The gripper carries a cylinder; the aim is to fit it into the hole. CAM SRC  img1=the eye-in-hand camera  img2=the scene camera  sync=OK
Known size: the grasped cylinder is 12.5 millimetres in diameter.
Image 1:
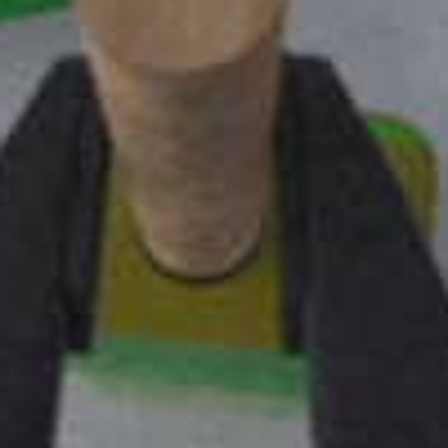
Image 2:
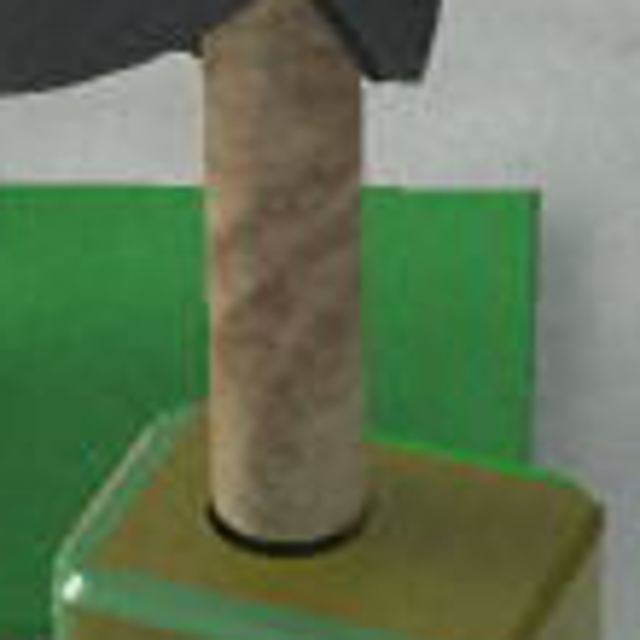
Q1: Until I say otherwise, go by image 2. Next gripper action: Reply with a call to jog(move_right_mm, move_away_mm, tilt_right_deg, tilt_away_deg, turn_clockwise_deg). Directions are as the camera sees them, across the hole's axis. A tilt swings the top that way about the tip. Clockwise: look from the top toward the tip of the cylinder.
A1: jog(-0.1, -0.4, 0, 0, 0)
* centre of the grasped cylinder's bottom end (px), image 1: [199, 216]
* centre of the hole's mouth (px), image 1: [200, 221]
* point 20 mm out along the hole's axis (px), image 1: [197, 187]
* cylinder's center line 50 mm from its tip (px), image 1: [191, 110]
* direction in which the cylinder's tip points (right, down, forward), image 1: [0.00, 0.20, 0.98]
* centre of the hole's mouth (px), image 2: [289, 510]
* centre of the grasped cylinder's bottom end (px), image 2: [290, 496]
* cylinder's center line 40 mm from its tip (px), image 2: [282, 83]
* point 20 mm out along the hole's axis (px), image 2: [285, 307]
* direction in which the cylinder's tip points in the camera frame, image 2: [0.01, 0.79, 0.62]
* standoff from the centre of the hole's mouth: 1.2 mm
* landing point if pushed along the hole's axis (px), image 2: [290, 507]
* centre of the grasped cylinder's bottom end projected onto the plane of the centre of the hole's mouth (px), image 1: [200, 218]
